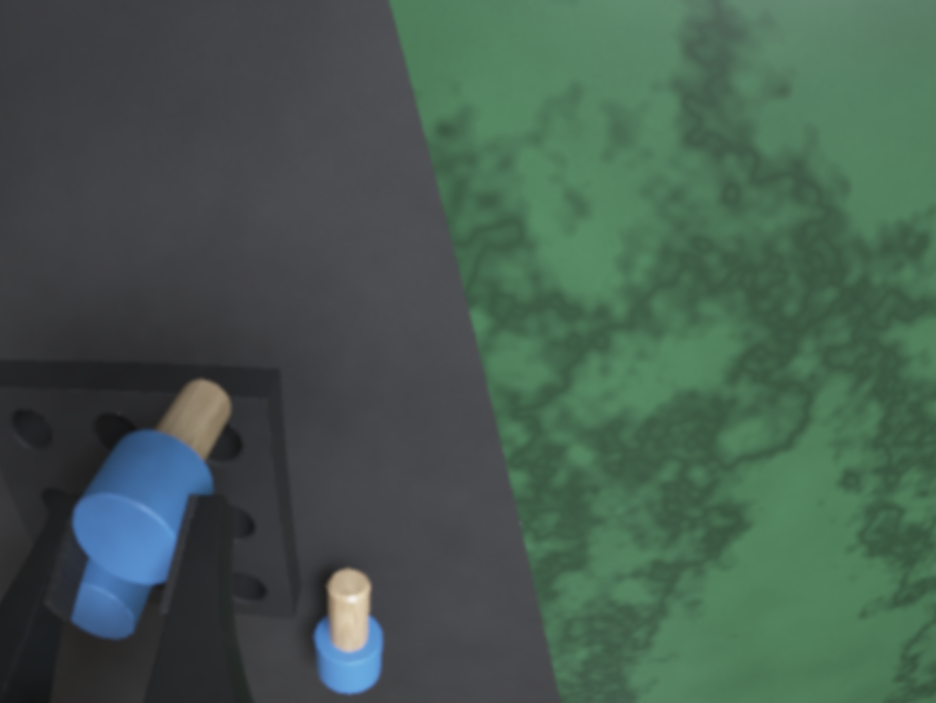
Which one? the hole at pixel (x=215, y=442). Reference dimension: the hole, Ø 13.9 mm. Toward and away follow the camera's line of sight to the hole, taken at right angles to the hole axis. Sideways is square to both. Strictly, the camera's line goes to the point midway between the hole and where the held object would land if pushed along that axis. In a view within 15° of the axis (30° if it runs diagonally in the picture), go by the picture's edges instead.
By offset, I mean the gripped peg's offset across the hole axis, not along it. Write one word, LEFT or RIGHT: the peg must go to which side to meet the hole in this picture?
RIGHT
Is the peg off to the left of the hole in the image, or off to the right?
It's off to the left.
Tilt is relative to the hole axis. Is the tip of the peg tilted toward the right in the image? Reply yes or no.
yes
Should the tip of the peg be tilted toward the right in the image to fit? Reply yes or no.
no
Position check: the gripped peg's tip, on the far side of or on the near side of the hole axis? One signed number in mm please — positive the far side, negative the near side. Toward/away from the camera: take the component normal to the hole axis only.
-12
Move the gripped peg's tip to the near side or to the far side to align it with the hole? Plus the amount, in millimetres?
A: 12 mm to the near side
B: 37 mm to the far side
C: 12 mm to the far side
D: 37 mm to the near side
C
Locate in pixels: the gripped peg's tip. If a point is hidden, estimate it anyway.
[206, 401]
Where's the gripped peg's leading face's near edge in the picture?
[214, 385]
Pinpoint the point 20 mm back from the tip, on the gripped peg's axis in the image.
[176, 450]
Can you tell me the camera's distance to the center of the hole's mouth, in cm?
16.9 cm
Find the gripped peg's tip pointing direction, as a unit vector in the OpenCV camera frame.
[0.01, -0.65, 0.76]
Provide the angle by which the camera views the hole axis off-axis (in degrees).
43
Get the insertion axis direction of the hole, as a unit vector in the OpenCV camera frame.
[-0.01, -0.67, 0.74]
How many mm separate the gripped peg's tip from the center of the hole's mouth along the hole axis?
2 mm
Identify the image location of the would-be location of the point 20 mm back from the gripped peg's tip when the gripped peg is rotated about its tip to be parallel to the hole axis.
[179, 452]
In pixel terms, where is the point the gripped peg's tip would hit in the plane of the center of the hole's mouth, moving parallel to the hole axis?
[209, 397]
